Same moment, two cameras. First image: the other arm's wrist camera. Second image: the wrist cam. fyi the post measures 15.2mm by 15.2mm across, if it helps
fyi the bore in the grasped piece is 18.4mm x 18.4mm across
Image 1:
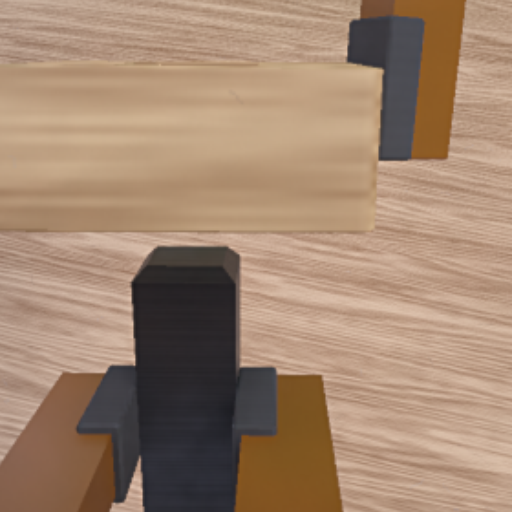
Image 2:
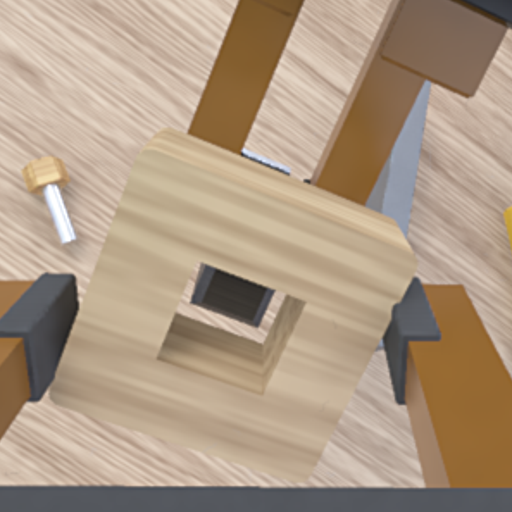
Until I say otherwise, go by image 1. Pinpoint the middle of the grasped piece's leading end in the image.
(194, 194)
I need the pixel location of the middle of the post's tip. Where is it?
(188, 255)
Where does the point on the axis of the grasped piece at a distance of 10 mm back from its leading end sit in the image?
(192, 122)
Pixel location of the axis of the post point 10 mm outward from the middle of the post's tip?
(187, 191)
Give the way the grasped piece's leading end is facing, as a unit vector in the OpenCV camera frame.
[-0.01, 0.95, 0.32]
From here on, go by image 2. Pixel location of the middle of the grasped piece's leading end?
(236, 285)
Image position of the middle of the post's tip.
(237, 288)
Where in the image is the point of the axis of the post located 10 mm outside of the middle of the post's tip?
(234, 310)
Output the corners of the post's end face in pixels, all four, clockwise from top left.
(221, 254), (273, 274), (252, 321), (201, 302)
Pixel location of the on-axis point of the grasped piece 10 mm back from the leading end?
(233, 309)
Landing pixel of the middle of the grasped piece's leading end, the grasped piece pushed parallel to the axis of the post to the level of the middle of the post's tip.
(238, 264)
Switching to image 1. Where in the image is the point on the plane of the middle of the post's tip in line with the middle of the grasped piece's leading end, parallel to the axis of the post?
(196, 264)
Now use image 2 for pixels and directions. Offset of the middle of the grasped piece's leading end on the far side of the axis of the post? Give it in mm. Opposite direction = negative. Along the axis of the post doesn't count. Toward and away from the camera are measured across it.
-5.2
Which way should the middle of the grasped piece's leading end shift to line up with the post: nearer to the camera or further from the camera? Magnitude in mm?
Further, 5.2 mm
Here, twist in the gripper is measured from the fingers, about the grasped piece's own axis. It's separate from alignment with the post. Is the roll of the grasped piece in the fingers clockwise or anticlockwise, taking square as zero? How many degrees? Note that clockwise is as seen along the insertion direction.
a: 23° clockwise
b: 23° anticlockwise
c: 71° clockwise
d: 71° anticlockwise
a
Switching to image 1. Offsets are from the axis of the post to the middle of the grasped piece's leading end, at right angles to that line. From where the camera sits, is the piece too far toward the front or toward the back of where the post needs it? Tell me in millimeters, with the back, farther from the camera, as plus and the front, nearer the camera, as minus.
-5.1 mm
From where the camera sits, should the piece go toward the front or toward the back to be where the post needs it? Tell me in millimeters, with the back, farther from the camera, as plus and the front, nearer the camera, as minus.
+5.1 mm
